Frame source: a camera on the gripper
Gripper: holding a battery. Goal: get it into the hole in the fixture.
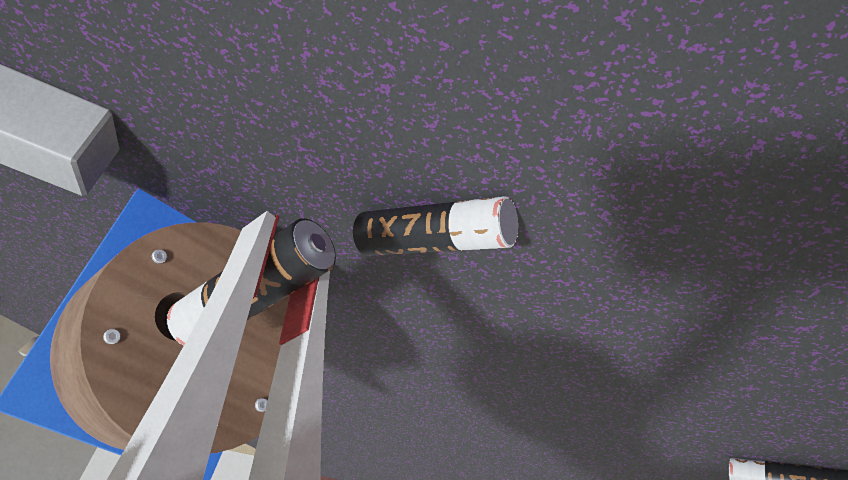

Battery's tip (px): (190, 324)
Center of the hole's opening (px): (180, 316)
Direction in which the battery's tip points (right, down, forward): [-0.77, 0.45, 0.45]
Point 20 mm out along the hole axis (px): (205, 304)
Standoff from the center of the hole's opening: 13.5 mm
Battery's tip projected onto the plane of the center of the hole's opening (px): (174, 331)

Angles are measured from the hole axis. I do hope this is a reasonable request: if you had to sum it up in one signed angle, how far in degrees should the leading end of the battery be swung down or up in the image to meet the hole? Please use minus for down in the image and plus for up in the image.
+7°

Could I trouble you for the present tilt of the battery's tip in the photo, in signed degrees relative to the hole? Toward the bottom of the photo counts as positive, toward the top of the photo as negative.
+7°

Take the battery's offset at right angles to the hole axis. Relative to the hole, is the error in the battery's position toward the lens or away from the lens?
Toward the lens

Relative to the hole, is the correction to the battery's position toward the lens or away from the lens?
Away from the lens

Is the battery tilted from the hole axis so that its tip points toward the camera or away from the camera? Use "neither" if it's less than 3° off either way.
Toward
